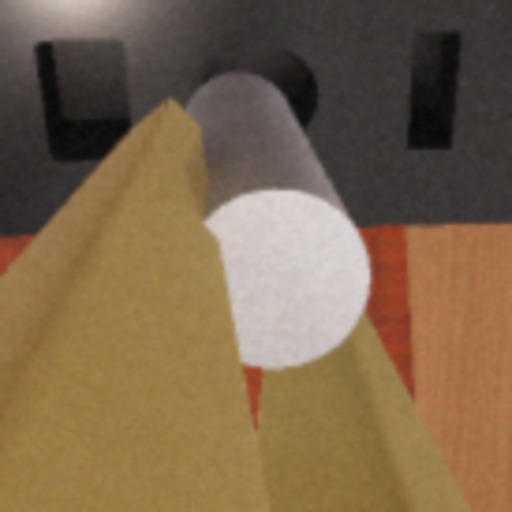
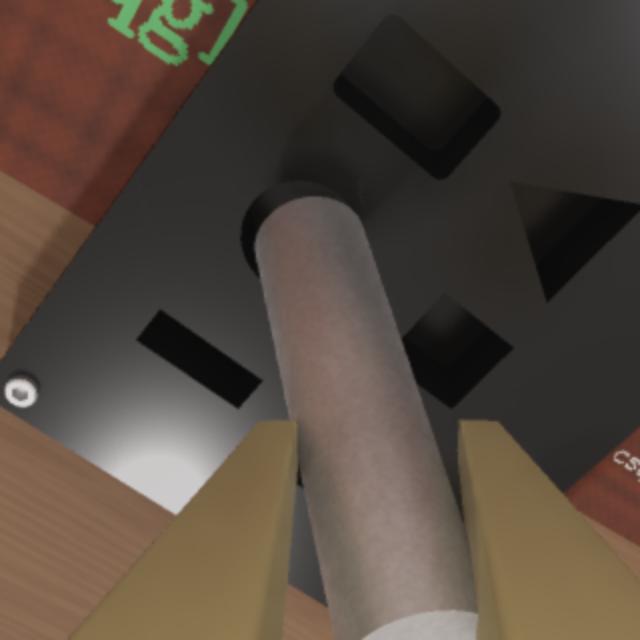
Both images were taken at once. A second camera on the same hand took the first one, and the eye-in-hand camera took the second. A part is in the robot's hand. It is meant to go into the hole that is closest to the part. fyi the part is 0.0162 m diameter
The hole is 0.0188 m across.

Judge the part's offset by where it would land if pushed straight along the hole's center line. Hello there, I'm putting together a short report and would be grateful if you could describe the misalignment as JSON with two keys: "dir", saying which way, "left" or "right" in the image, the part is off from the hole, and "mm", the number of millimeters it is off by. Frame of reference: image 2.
{"dir": "right", "mm": 2}
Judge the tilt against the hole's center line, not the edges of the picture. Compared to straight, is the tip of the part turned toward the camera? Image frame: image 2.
Yes
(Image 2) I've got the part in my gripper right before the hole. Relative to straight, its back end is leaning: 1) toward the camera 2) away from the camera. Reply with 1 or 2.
2
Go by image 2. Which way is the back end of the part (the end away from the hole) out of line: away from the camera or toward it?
Away from the camera
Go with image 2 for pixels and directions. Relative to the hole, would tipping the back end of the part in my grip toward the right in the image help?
No
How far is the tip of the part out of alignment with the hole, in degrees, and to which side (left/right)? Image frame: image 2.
14 degrees, left
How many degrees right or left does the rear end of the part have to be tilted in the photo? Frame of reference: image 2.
14° left.
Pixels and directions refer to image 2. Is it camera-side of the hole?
Yes.
